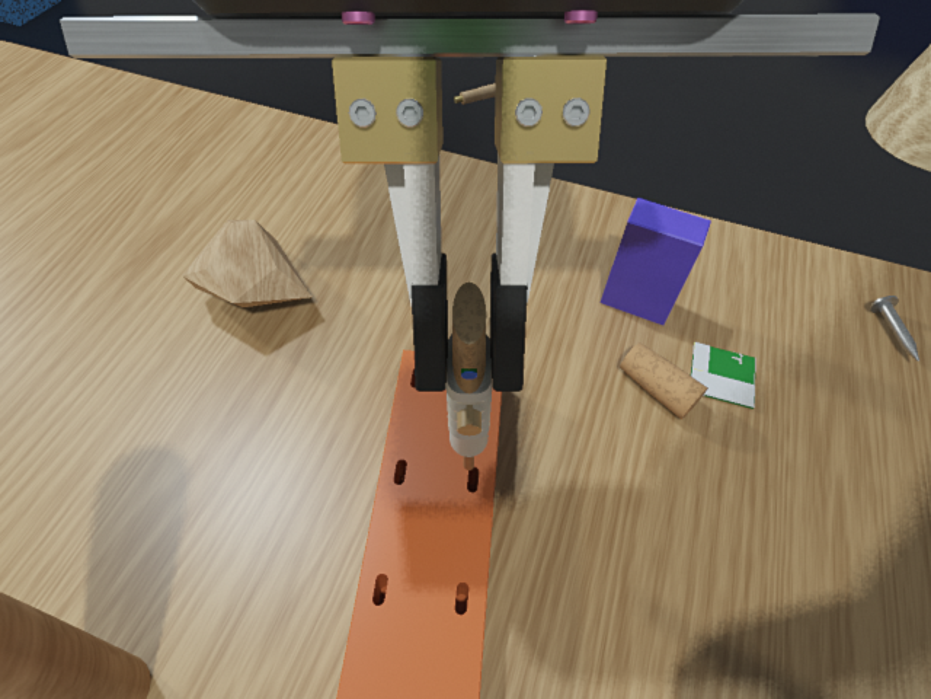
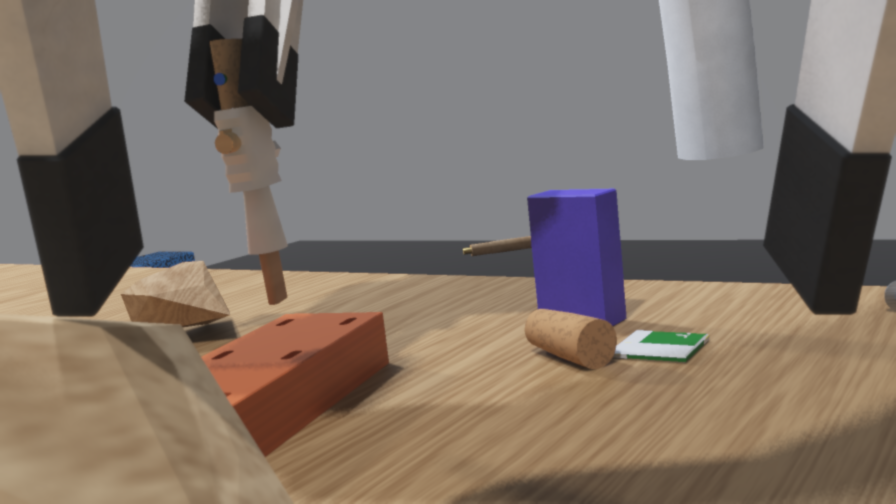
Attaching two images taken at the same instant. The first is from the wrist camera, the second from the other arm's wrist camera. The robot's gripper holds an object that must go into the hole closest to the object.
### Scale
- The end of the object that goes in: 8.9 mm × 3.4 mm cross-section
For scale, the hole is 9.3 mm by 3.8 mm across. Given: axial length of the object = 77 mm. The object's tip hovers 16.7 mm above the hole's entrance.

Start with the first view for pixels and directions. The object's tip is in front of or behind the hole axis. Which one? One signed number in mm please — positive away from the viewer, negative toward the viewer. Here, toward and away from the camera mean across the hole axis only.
0.3

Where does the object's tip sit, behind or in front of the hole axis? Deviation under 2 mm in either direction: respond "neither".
neither
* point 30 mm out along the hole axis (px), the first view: (477,439)
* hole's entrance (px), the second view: (291,354)

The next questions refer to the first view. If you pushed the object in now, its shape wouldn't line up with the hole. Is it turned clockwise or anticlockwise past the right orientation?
It's turned anticlockwise past it.

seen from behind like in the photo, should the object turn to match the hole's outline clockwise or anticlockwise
clockwise
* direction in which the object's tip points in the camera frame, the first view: [0.00, 0.54, 0.84]
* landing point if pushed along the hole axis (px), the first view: (467,478)
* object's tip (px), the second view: (278,301)
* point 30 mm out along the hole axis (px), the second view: (277,257)

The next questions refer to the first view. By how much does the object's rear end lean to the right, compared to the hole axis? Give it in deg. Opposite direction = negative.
-2

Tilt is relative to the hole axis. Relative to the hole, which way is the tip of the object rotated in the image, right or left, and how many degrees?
Right, 2 degrees

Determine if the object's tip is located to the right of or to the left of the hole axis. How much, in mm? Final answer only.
2.0 mm left

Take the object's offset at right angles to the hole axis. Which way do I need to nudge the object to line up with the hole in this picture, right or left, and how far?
Right, 2.0 mm
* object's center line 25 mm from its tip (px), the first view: (468,422)

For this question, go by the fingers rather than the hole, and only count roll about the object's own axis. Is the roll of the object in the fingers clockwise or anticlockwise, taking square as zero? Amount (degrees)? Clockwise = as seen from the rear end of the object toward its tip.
0°
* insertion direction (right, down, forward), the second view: [0.11, 0.98, 0.17]
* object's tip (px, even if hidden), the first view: (468,457)
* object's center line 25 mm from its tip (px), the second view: (262,219)
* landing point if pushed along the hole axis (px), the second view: (286,354)
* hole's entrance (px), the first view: (473,479)

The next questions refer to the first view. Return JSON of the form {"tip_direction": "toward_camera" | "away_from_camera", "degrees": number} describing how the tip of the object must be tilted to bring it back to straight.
{"tip_direction": "toward_camera", "degrees": 2}

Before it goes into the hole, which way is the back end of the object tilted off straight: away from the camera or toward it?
The back end is tilted 2° toward the camera.

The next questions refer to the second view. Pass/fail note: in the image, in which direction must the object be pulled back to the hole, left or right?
Right

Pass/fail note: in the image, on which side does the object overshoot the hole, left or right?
Left
